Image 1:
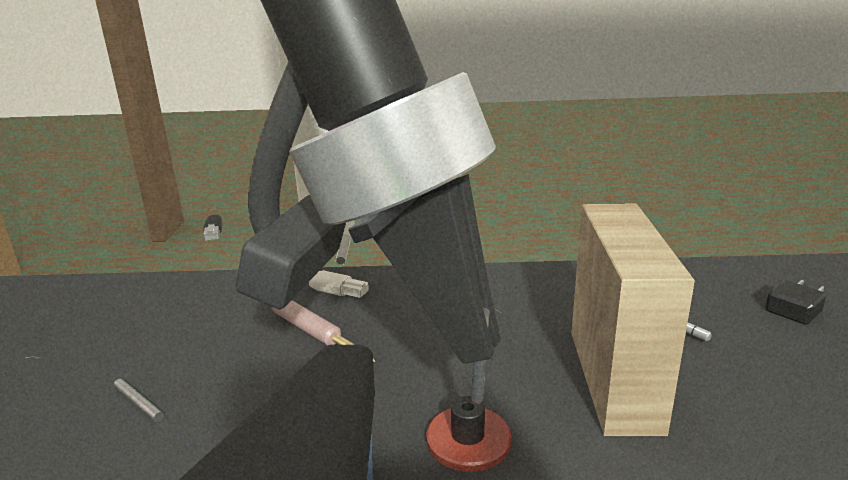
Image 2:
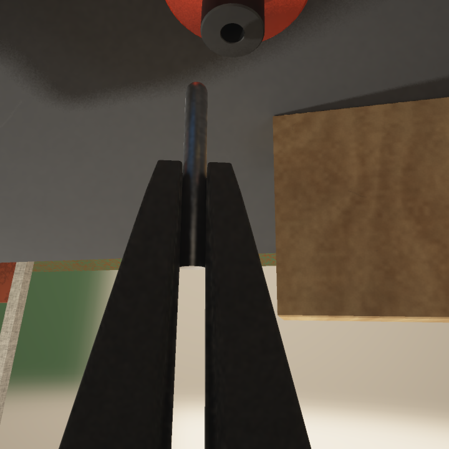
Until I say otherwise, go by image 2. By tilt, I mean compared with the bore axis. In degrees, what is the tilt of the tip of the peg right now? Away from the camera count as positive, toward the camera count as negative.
-2°

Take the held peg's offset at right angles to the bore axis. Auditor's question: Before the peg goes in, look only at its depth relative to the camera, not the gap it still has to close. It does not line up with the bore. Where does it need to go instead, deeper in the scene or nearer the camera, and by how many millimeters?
Nearer the camera, 6.7 mm

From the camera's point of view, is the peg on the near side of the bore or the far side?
The far side.

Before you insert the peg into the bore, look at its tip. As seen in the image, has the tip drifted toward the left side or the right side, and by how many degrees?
The left side, 2 degrees

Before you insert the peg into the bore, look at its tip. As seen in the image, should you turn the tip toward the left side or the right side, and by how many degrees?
The right side, 2 degrees

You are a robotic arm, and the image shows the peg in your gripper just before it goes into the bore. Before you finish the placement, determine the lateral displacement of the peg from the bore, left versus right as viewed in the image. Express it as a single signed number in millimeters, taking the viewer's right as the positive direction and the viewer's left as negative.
-8.7 mm

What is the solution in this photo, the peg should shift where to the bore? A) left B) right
B

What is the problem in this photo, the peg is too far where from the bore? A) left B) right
A
